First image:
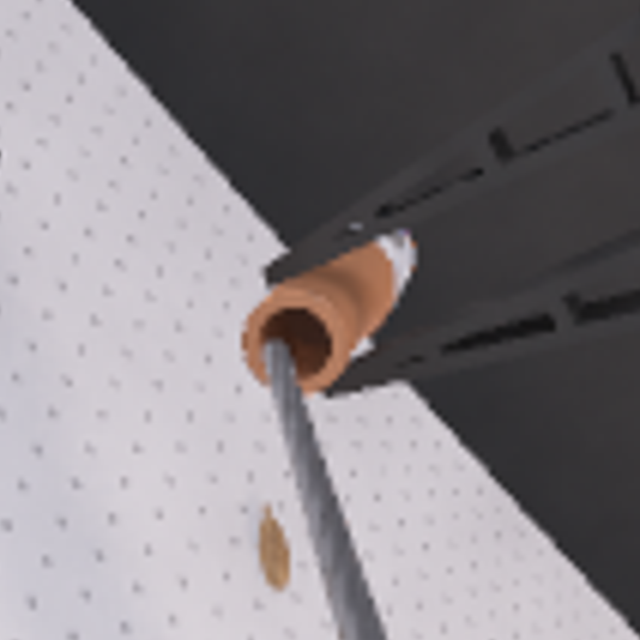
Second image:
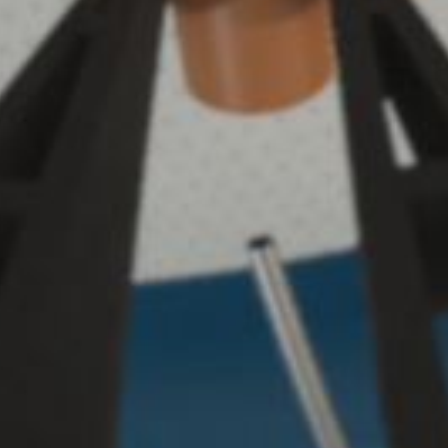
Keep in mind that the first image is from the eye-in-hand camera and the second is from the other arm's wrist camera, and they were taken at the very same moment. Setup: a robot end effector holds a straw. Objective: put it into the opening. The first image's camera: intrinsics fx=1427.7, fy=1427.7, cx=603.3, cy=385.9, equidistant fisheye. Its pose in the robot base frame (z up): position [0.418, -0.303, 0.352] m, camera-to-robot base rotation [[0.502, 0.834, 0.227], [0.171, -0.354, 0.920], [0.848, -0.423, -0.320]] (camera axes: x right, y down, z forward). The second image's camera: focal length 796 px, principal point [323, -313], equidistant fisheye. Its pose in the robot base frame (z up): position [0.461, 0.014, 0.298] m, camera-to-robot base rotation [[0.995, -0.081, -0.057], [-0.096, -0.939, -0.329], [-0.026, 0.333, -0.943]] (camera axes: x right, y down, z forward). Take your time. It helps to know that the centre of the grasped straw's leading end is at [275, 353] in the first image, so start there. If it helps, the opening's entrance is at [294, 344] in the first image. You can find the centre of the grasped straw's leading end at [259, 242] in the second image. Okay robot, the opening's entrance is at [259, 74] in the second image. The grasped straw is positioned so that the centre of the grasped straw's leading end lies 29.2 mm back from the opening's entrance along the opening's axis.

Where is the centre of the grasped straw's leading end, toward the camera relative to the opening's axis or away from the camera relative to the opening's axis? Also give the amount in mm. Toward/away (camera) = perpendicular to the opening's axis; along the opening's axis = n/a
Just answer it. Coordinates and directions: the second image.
Toward, 3 mm
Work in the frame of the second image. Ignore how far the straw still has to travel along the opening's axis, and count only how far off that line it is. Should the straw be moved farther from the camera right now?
Yes
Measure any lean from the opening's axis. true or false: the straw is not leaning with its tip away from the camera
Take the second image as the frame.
false
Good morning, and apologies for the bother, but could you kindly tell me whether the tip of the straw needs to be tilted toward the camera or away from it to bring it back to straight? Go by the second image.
Toward
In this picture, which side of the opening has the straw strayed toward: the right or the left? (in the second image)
It has strayed toward the left.
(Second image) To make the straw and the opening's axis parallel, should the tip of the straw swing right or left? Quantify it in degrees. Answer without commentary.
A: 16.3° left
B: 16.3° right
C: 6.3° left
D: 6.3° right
D
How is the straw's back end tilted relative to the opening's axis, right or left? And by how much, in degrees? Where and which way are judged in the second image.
Right, 6.3°
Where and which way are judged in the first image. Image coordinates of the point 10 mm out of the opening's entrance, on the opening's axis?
[285, 355]
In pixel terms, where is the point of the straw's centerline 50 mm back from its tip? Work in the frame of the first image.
[301, 443]
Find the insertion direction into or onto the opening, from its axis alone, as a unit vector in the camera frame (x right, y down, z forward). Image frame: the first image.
[-0.04, -0.24, 0.97]
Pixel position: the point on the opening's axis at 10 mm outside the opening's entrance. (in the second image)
[267, 131]
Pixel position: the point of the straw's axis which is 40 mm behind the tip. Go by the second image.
[321, 416]
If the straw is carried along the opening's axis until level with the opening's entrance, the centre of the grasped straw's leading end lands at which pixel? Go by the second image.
[232, 90]
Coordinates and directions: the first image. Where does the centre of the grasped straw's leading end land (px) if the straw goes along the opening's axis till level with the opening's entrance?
[303, 319]
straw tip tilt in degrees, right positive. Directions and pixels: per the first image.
-14.6
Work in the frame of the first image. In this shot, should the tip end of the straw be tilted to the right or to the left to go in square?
It should be tilted to the right.
